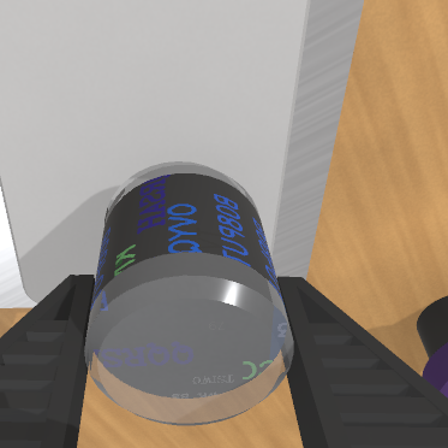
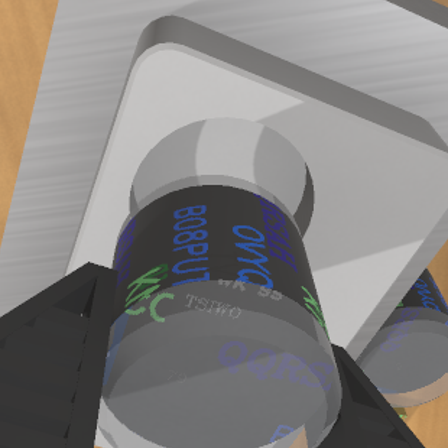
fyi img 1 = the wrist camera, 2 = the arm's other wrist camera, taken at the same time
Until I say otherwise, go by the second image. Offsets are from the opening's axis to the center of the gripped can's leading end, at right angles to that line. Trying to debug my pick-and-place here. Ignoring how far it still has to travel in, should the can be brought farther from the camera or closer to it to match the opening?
Closer

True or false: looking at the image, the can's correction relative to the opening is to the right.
True
